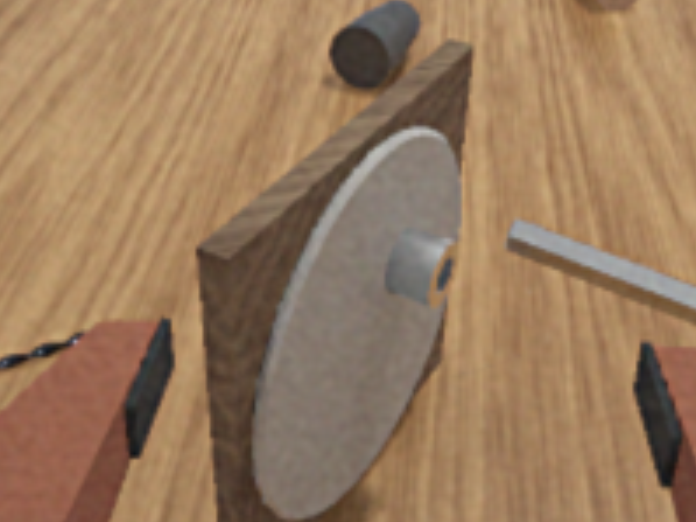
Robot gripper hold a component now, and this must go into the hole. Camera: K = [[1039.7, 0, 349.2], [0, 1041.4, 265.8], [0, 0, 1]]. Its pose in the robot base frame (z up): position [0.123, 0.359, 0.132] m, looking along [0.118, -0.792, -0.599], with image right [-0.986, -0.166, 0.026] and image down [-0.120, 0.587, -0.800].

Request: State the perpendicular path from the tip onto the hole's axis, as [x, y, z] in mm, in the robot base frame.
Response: [0.6, 1.6, -11.7]

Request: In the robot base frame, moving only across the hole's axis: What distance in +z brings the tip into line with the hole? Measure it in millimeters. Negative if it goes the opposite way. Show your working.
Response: Move down in the image ≈ 10.3 mm, along [0.21, 0.57, -0.79]
Move away from the camera ≈ 5.8 mm, along [-0.28, -0.74, -0.61]
z: 10.3 × -0.79 + 5.8 × -0.61 = -11.7 mm
Final answer: -11.7

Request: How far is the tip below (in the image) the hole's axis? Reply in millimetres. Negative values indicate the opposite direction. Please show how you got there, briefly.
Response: Tip at [512, 233], hole at [444, 275]
Gap along the axis ≈ 10.5 mm
Pushed straight in, it lands at [454, 214]
Its miss has a component of 60.5 px up in the image
Scale that way ≈ 5.87 px/mm
Offset = 60.5 / 5.87 = 10.3 mm
Final answer: -10.3

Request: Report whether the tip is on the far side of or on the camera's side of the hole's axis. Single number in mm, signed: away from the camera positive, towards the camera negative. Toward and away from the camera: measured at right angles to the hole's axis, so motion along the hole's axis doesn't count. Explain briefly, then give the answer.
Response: Tip at [512, 233], hole at [444, 275]
Gap along the axis ≈ 10.5 mm
Pushed straight in, it lands at [454, 214]
Its miss has a component of 10.4 px towards the camera
Scale that way ≈ 1.81 px/mm
Offset = 10.4 / 1.81 = 5.7 mm
Final answer: -5.7

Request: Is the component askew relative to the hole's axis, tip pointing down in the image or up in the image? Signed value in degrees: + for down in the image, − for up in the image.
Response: -3

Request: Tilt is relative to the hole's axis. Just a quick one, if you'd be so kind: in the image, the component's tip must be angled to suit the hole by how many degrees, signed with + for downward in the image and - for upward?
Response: +3°

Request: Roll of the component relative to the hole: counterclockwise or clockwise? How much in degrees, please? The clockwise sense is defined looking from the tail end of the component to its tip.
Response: Hard to tell from this view: probably between 3° clockwise and 40° counterclockwise. I'd look again from closer, or from another side.

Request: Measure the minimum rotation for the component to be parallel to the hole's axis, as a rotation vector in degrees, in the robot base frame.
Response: [1, 1, 3]
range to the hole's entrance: 18.1 cm
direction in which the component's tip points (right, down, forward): [-0.84, -0.36, 0.41]
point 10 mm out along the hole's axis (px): [497, 293]
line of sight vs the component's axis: 74°
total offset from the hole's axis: 11.8 mm
